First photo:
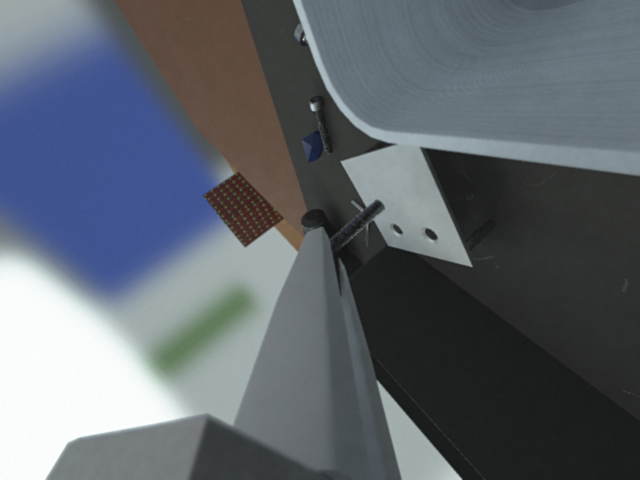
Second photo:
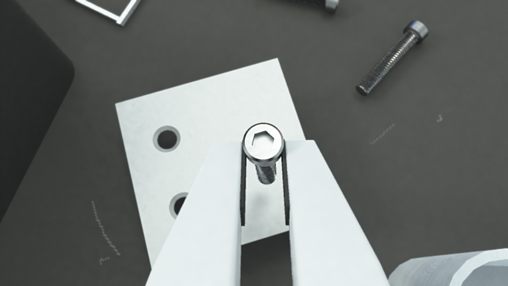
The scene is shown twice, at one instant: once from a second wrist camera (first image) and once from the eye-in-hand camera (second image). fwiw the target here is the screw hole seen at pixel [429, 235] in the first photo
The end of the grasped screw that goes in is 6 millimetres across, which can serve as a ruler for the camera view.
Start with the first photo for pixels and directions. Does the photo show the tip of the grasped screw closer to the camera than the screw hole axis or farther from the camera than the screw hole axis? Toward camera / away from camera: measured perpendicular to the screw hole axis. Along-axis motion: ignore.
Closer
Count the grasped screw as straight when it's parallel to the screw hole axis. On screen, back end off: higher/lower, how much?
Lower, 2°
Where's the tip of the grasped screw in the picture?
(380,204)
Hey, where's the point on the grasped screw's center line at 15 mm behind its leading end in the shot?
(354,226)
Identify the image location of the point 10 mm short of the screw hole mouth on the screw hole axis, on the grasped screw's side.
(415,248)
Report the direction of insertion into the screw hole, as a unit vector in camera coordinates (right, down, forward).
[0.76, -0.61, 0.21]
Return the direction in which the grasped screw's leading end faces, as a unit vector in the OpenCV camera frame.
[0.74, -0.64, 0.21]
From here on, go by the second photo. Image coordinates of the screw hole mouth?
(183,206)
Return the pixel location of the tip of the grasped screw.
(266,175)
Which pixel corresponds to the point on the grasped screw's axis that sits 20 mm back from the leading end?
(265,160)
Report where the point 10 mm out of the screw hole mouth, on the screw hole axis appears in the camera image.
(178,202)
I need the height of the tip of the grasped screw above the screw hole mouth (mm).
15.8
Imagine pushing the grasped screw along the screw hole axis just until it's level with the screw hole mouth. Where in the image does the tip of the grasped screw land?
(266,185)
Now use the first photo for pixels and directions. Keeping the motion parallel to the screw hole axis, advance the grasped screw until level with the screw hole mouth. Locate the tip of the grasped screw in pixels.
(405,183)
